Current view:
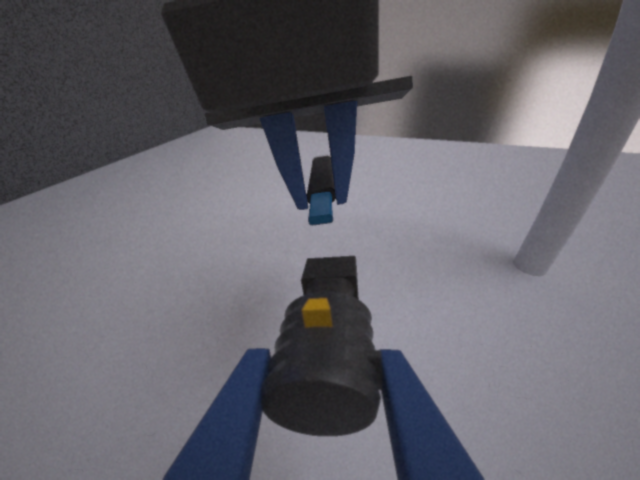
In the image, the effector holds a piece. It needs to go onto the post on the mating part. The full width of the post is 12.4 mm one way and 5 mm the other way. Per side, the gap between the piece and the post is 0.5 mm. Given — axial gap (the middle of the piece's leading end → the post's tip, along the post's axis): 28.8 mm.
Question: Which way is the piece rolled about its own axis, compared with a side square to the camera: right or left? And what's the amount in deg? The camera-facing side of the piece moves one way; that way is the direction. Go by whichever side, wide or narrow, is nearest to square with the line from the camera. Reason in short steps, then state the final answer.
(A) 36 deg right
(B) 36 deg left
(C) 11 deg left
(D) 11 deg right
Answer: Across its leading end, its midline runs from (308, 271) to (356, 268)
Square to the camera, that would run from (308, 267) to (356, 272)
So it's rolled about 11° left
Final answer: C
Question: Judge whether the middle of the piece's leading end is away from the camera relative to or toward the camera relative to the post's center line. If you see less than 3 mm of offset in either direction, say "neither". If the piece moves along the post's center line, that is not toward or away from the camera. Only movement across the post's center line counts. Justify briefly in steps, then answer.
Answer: Leading end at (332, 269), post at (320, 219)
Gap along the axis ≈ 28.8 mm
Pushed straight on, it lands at (330, 236)
Its miss has a component of 16.5 px away from the camera
Scale that way ≈ 1.8 px/mm
Offset = 16.5 / 1.8 = 9.2 mm
Final answer: Away
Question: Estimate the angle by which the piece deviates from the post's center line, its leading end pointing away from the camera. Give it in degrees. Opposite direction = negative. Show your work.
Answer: If it were straight, the piece would be seen about 36° from end-on
It's seen about 33° from end-on
Its rear end leans 36 - 33 = 3° toward the camera, so its leading end points away from the camera
Final answer: 3
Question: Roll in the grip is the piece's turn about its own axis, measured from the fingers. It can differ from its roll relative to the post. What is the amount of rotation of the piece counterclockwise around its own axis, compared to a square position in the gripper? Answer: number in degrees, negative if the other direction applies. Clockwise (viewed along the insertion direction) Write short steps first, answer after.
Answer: Across its leading end, its midline runs from (308, 271) to (356, 268)
Square in the fingers, that would run from (308, 268) to (356, 271)
So it's rolled about 7° counterclockwise
Final answer: 7
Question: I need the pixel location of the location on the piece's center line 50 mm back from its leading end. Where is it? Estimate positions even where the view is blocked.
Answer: (320, 383)
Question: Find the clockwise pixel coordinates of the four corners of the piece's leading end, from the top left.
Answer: (306, 257), (356, 254), (357, 281), (310, 283)
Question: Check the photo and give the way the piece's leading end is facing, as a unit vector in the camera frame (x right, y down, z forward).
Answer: [0.10, -0.44, 0.89]
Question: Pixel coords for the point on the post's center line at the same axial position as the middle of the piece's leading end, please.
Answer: (319, 250)
